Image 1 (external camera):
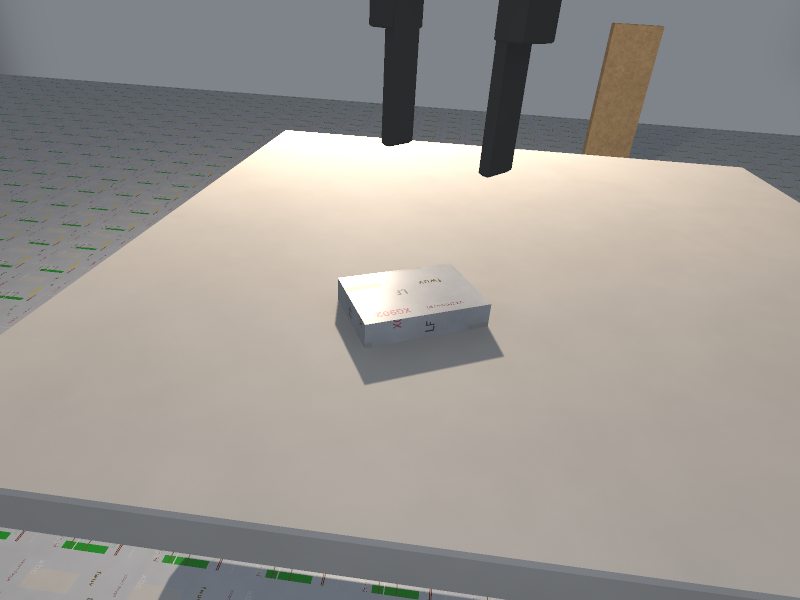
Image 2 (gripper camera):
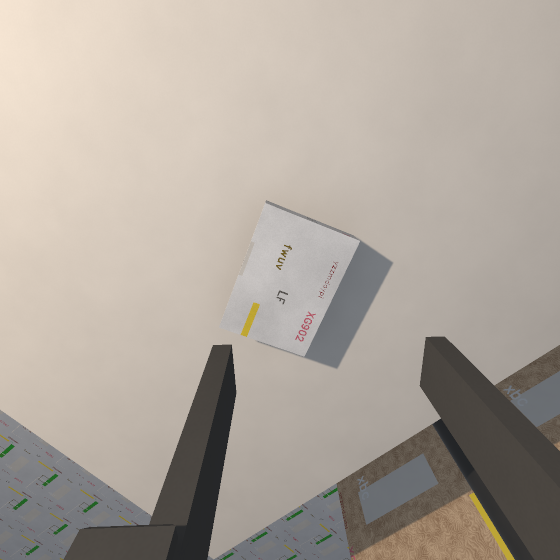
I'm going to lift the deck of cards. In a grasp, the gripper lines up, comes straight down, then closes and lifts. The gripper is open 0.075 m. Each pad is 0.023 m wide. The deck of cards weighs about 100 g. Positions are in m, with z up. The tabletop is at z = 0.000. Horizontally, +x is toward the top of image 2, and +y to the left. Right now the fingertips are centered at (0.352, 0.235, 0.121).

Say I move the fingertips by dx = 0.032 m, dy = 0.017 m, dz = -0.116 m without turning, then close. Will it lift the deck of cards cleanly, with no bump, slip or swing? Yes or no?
No

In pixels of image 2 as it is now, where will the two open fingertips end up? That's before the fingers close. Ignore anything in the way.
(228, 233) and (333, 229)

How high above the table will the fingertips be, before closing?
0.004 m

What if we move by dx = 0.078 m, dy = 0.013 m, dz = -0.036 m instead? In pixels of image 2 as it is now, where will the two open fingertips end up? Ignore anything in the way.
(206, 163) and (380, 156)

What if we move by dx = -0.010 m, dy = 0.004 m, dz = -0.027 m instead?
(233, 352) and (385, 346)

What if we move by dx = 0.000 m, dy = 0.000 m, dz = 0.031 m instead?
(223, 423) and (462, 414)

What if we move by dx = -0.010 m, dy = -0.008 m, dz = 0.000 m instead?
(255, 387) and (436, 381)
